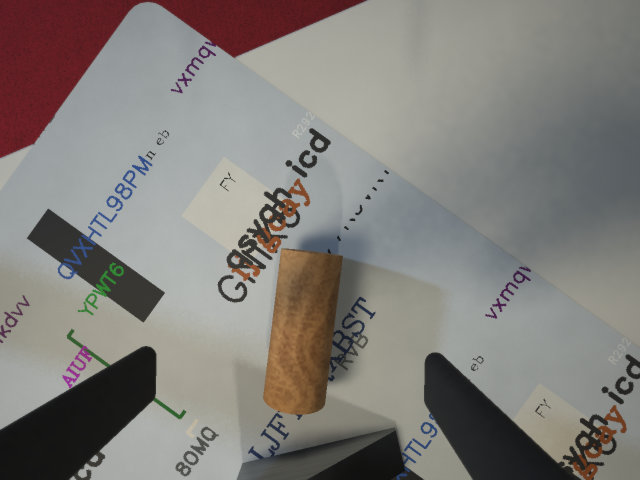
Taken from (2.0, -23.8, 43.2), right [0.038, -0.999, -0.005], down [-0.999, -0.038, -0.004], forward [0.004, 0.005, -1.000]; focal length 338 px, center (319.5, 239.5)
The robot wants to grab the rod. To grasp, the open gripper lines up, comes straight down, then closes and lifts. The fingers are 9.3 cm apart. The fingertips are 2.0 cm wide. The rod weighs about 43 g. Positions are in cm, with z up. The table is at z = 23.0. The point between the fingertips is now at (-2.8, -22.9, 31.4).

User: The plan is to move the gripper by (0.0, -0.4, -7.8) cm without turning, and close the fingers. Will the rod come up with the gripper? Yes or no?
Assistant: Yes

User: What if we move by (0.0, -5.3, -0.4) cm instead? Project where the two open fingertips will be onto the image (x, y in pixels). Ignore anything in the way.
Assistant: (309, 376) and (569, 382)
